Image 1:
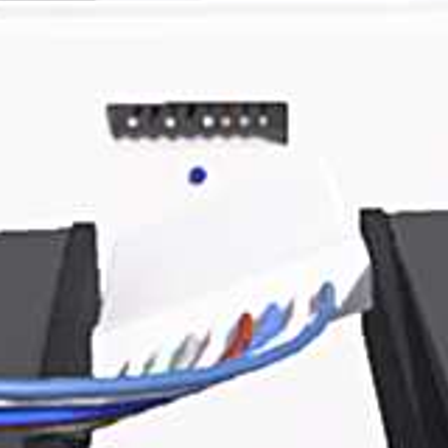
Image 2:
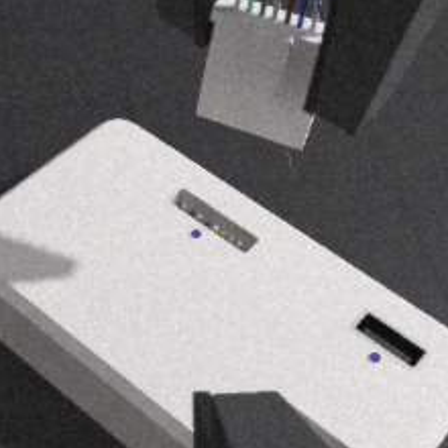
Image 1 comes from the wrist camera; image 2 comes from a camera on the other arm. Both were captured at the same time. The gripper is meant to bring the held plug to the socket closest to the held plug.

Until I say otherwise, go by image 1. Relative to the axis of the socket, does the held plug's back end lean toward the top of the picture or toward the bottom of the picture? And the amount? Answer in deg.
Down, 1°
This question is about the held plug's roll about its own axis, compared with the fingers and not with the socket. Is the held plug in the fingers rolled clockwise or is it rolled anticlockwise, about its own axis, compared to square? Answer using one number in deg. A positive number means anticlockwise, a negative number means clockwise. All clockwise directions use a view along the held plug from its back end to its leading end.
19
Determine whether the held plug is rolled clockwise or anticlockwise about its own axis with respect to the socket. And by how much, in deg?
Anticlockwise, 20°
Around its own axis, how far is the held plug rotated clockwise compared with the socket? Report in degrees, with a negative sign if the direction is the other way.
-20
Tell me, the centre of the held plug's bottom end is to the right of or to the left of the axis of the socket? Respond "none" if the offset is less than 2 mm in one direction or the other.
Right
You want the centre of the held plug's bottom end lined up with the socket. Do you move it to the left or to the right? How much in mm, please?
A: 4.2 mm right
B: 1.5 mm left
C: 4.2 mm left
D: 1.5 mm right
C
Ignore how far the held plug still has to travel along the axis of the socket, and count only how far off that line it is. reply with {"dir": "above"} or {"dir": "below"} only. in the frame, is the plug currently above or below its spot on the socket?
{"dir": "below"}
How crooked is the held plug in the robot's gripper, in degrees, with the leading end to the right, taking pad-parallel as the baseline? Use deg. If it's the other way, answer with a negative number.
0
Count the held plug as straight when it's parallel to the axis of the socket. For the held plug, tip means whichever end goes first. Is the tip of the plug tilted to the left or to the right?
The tip is tilted to the left.
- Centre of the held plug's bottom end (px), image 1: [228, 221]
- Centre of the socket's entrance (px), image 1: [197, 125]
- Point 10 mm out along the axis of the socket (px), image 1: [191, 147]
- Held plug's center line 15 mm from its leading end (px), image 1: [230, 283]
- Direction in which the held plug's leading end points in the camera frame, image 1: [-0.03, -0.11, 0.99]
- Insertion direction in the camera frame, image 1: [0.02, -0.09, 1.00]
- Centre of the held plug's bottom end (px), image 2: [251, 124]
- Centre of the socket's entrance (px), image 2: [213, 219]
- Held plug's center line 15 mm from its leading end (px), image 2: [269, 59]
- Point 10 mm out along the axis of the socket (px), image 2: [220, 185]
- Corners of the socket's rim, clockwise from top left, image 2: [166, 200], [182, 186], [260, 239], [245, 254]
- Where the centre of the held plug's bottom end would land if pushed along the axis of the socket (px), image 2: [224, 235]
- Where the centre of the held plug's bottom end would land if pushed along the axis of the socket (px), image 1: [237, 140]
